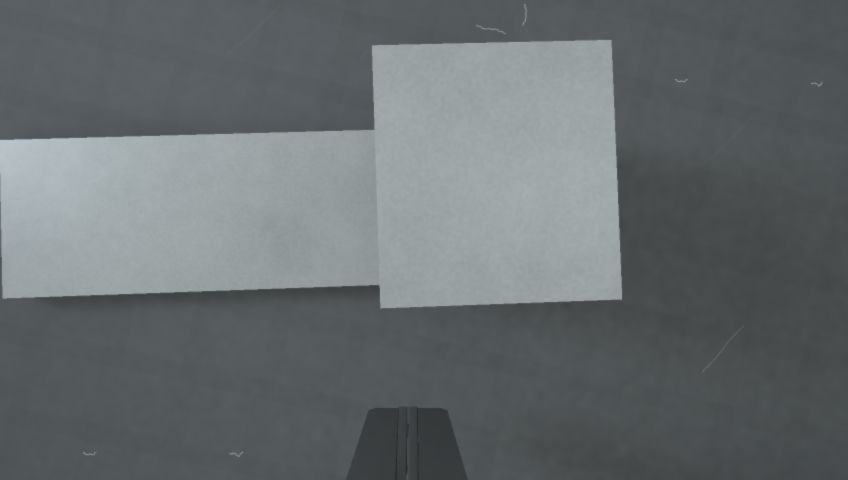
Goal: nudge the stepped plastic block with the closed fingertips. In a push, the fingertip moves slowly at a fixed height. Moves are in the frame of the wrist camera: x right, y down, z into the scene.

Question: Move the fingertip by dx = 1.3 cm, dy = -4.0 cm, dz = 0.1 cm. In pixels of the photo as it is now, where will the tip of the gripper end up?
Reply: (461, 256)

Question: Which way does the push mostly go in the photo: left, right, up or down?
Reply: up

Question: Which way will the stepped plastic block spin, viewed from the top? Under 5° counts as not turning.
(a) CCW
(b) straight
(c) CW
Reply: a
